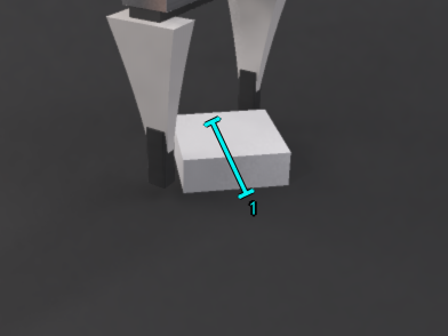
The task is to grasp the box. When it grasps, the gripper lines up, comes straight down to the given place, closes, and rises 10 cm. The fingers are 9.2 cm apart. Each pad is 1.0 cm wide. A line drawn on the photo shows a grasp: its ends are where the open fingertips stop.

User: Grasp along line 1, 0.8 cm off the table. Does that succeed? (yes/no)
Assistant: yes
